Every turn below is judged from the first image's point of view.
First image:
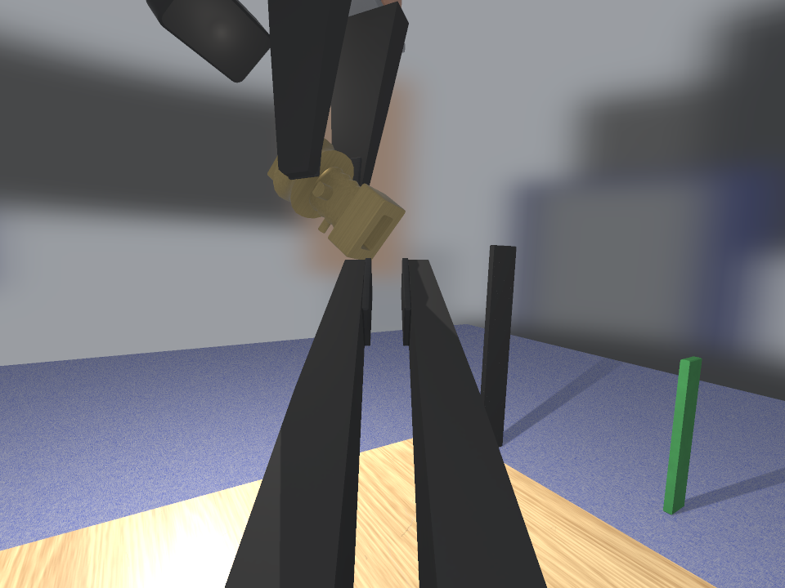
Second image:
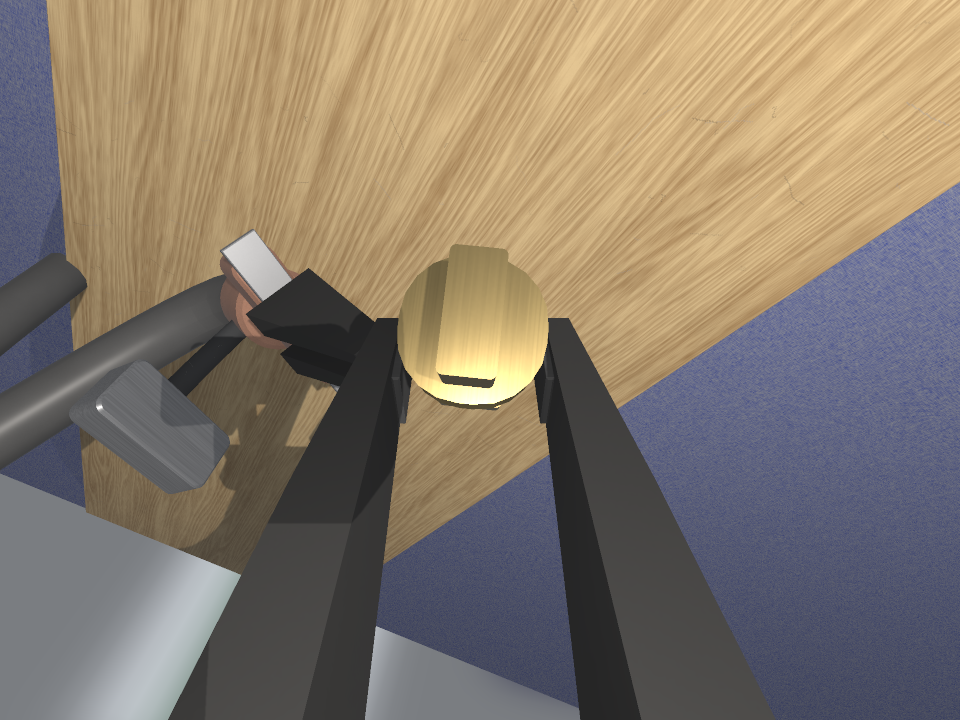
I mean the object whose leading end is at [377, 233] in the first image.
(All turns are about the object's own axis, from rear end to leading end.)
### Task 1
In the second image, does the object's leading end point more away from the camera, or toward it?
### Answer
away
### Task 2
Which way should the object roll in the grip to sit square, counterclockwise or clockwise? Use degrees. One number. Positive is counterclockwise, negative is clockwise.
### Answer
-6
